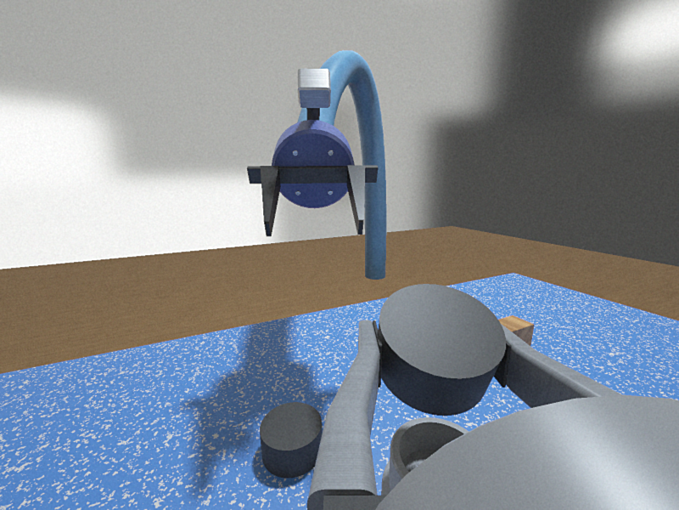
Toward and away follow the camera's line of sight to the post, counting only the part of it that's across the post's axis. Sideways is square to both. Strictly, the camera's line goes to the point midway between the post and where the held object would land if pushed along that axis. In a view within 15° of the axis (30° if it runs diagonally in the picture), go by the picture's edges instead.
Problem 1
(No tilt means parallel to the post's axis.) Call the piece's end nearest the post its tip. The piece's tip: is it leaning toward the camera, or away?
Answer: away
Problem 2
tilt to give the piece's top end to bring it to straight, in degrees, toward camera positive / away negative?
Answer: -20°
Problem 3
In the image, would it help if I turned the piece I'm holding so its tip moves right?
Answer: Yes
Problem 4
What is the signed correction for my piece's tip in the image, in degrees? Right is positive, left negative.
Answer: 7°
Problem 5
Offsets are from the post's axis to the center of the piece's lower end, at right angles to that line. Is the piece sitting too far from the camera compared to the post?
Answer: Yes
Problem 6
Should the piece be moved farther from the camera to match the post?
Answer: No
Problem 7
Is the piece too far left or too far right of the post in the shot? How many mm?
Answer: Left, 8.2 mm
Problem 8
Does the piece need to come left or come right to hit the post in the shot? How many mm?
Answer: Right, 8.2 mm
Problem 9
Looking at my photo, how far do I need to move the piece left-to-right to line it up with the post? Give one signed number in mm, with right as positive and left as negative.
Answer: +8.2 mm
